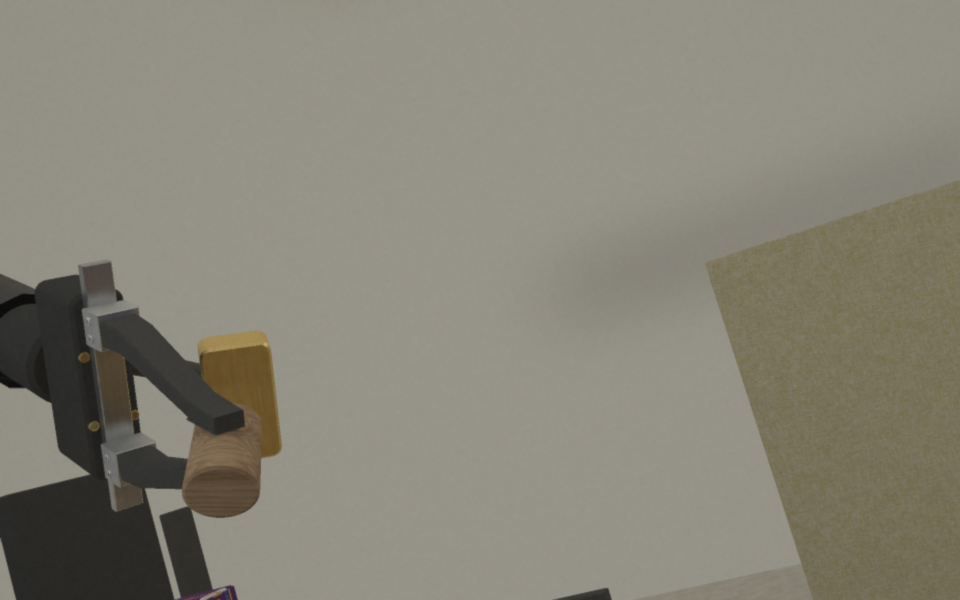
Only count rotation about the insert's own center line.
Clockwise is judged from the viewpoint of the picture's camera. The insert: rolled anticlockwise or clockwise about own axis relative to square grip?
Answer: Clockwise

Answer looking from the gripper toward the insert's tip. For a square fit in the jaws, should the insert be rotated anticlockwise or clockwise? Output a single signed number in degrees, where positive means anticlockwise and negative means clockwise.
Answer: -7

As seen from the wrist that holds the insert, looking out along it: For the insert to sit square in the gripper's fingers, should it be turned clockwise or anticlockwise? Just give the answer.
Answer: Clockwise
